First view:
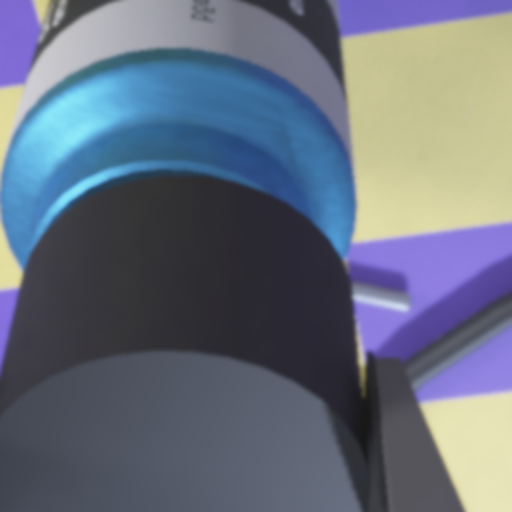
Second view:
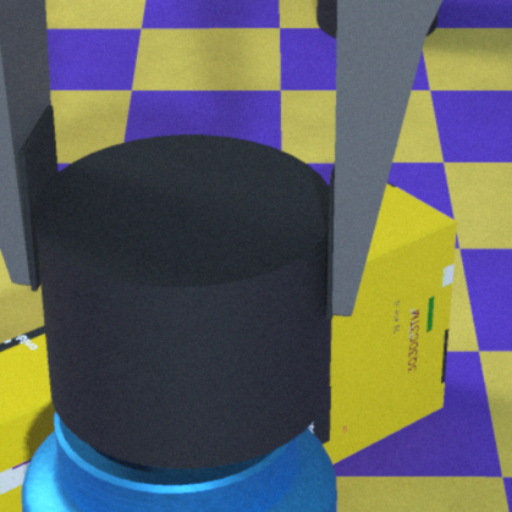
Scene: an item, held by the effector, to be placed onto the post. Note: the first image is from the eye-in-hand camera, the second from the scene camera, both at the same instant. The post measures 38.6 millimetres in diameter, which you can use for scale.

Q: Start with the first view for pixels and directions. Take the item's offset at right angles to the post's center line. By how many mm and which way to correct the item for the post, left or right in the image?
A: 2.3 mm left
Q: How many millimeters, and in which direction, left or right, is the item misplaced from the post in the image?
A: 2.3 mm, right
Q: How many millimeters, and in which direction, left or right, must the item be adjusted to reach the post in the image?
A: 2.3 mm, left
